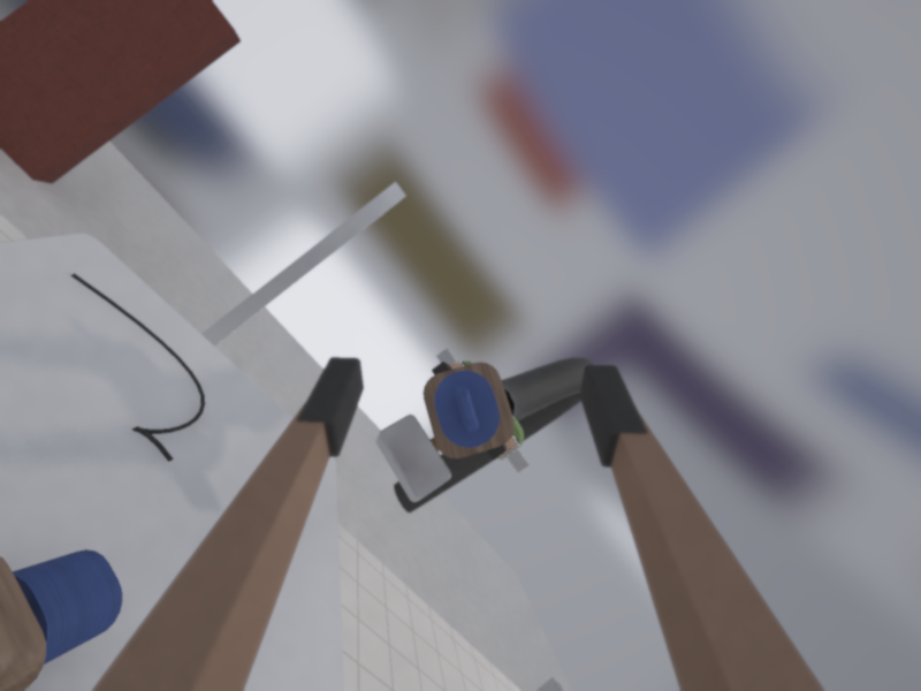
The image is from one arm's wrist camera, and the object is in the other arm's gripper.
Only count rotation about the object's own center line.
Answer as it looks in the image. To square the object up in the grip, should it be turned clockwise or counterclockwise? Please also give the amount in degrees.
Counterclockwise, 18 deg
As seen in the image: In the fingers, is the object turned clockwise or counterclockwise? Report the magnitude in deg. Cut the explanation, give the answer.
Clockwise, 18 deg
